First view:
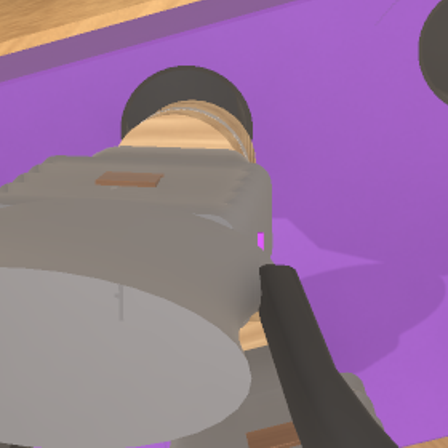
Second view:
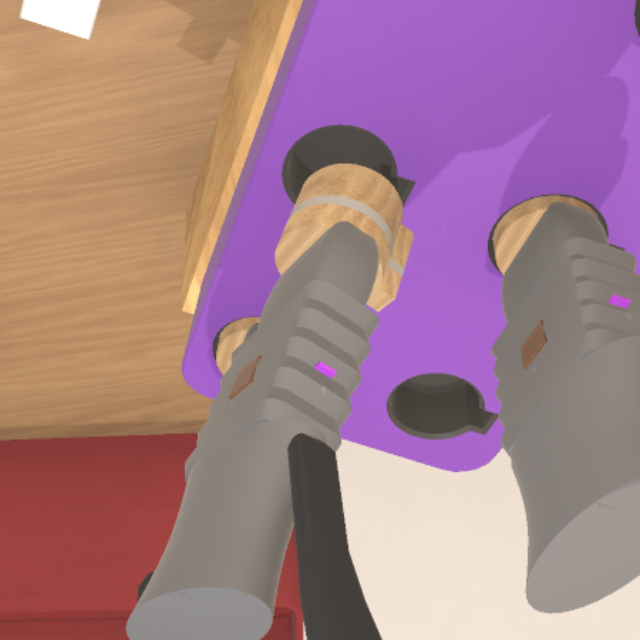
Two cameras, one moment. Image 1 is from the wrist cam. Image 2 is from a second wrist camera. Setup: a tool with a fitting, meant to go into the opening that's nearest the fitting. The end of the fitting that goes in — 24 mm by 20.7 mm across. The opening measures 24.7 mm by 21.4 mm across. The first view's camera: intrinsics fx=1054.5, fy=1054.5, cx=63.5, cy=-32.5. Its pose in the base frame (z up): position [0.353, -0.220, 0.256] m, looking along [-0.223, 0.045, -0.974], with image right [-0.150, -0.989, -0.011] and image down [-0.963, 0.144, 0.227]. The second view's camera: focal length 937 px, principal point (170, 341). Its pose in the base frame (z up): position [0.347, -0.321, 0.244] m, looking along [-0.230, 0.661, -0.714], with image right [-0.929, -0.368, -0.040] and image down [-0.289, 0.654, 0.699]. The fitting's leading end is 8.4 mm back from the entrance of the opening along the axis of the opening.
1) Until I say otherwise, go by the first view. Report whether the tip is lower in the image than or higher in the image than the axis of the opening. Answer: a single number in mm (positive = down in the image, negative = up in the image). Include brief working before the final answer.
Tip at (194, 160), opening at (186, 130)
Gap along the axis ≈ 8.4 mm
Pushed straight in, it lands at (191, 147)
Its miss has a component of 16.8 px down in the image
Scale that way ≈ 5.54 px/mm
Offset = 16.8 / 5.54 = 3.0 mm
Answer: 3.0

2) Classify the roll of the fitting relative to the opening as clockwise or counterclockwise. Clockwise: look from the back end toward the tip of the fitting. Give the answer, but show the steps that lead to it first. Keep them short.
Across its tip, its midline runs from (138, 158) to (253, 162)
Matched to the opening, that would run from (140, 172) to (250, 147)
So it's rolled about 14° clockwise
Answer: Clockwise

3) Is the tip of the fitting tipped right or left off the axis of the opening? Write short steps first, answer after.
Tip at (194, 160)
50 mm back along its center line: (131, 233)
If it were straight, that would be at (224, 272)
The difference has a component of 92.5 px left
At about 8.18 px/mm, that's 92.5 / 8.18 = 11.3 mm
Its back end leans asin(11.3 / 50) = 13° that way, so its tip points right
Answer: Right

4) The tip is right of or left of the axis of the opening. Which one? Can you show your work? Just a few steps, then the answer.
Tip at (194, 160), opening at (186, 130)
Gap along the axis ≈ 8.4 mm
Pushed straight in, it lands at (191, 147)
Its miss has a component of 5.2 px right
Scale that way ≈ 5.68 px/mm
Offset = 5.2 / 5.68 = 0.9 mm
Answer: Right

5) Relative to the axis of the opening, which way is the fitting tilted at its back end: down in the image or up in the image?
Up

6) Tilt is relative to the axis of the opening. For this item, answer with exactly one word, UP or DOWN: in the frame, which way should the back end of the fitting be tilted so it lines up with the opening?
DOWN

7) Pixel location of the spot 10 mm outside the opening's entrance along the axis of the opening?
(190, 145)

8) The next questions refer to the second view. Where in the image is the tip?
(352, 203)

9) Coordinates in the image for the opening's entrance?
(338, 175)

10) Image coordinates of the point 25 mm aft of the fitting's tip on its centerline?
(318, 291)

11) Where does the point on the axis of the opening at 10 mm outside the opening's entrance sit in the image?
(336, 202)

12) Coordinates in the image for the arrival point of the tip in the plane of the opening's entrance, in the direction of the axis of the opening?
(353, 180)
